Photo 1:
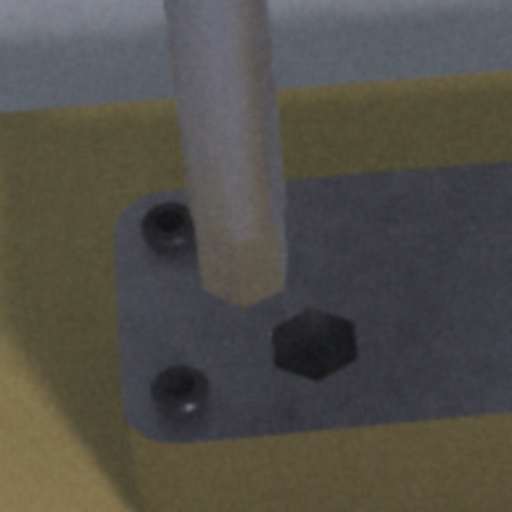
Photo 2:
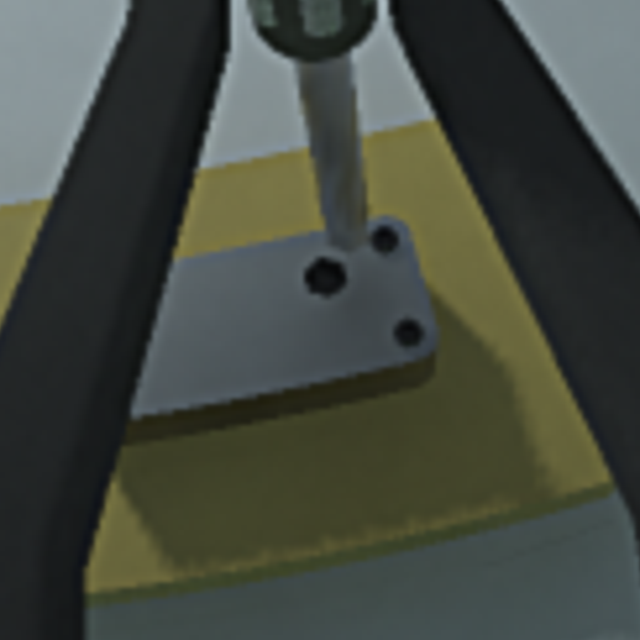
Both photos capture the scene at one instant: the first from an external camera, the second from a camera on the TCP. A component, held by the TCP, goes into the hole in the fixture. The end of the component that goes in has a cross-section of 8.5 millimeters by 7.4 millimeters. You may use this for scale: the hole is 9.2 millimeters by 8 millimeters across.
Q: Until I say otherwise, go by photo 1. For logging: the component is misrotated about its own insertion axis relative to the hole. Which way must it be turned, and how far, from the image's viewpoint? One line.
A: counterclockwise 7 degrees

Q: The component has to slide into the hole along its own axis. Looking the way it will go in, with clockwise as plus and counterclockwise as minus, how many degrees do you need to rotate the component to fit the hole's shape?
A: -7°
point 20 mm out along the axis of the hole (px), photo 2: (318, 235)
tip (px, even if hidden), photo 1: (245, 274)
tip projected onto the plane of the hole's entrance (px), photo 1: (256, 364)

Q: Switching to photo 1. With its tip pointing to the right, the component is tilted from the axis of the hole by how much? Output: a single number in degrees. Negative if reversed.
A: -1
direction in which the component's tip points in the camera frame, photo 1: [-0.05, 0.58, 0.81]

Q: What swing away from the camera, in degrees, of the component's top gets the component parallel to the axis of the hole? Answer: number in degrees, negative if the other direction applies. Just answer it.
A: 1
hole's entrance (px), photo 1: (314, 344)
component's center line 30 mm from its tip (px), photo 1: (221, 51)

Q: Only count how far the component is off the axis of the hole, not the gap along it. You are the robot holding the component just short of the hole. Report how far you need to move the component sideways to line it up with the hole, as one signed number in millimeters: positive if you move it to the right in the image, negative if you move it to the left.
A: +5.6 mm

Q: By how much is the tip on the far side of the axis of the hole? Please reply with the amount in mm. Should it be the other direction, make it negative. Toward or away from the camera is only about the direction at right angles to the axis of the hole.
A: -1.7

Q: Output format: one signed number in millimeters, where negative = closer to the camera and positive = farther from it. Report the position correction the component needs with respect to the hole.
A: 1.7
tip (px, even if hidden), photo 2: (348, 234)
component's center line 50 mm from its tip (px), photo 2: (327, 92)
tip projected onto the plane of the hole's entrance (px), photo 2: (351, 262)
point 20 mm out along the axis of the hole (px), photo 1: (300, 206)
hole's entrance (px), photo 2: (325, 277)
